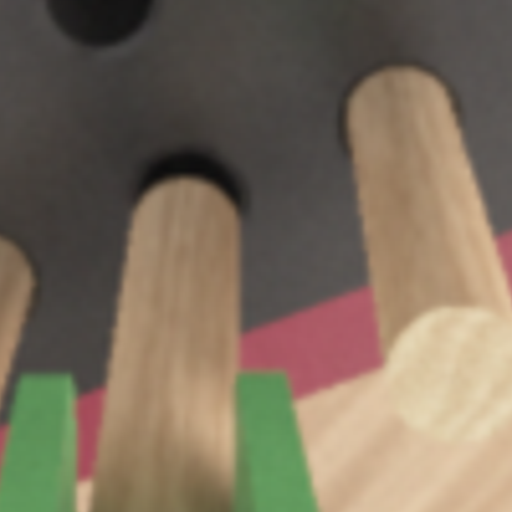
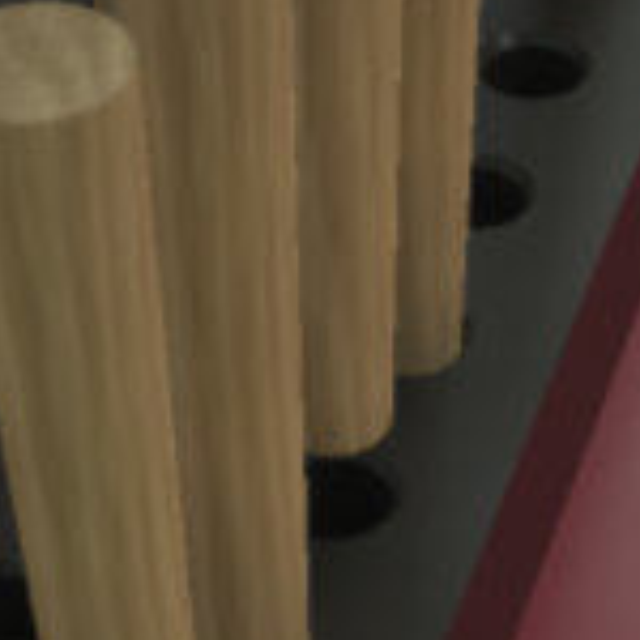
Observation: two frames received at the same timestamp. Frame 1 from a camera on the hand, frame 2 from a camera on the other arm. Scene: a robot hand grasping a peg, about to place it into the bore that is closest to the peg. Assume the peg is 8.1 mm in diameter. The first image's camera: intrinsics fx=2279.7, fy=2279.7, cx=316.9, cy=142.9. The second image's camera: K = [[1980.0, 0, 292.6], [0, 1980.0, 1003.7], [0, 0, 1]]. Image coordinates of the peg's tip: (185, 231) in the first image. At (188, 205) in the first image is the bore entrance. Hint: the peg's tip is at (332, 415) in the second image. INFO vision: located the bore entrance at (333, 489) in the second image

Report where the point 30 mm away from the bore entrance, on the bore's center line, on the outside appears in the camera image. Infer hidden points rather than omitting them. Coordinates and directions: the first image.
(174, 337)
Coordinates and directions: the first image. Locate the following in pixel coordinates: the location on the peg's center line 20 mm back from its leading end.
(178, 320)
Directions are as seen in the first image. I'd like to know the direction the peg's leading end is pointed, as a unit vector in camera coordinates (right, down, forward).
[-0.03, -0.27, 0.96]
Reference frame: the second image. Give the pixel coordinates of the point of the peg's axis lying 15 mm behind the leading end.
(331, 224)
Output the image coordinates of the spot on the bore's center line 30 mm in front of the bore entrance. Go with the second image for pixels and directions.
(328, 103)
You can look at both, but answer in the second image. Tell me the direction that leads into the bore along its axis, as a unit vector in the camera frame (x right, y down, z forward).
[0.03, 0.54, 0.84]
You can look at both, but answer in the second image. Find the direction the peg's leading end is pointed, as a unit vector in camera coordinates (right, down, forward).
[0.02, 0.54, 0.84]
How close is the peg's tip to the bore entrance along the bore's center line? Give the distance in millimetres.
6.8 mm
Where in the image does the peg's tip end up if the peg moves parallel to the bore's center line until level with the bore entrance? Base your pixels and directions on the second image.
(333, 489)
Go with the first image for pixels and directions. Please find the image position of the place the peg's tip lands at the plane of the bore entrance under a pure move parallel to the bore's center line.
(188, 204)
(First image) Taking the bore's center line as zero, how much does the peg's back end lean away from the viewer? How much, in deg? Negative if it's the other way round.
0
